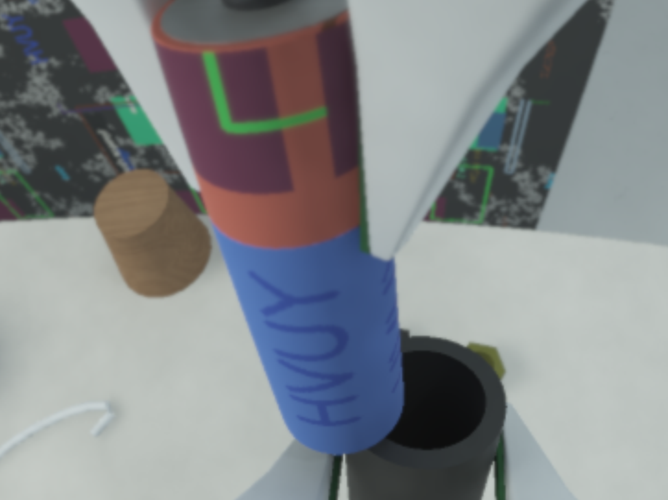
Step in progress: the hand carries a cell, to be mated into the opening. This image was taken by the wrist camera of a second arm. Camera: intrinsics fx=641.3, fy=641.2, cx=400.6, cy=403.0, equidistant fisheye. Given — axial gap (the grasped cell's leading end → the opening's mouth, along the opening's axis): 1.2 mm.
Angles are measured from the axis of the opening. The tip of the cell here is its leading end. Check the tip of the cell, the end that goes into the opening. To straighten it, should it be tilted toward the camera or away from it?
Toward the camera
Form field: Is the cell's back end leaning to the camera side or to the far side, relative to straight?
The back end leans 5° to the camera side.
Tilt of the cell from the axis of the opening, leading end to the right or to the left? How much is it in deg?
4 deg right
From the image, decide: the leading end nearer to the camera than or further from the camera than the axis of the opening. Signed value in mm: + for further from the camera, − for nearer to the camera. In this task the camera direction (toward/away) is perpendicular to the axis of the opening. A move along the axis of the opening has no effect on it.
-1.9
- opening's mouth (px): (424, 397)
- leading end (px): (341, 400)
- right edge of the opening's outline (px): (485, 398)
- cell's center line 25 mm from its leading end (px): (321, 305)
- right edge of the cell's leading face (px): (403, 399)
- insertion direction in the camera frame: [-0.03, 0.59, 0.80]
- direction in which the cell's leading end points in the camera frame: [0.04, 0.52, 0.86]
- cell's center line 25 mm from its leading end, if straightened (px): (335, 293)
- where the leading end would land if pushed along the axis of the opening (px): (342, 404)
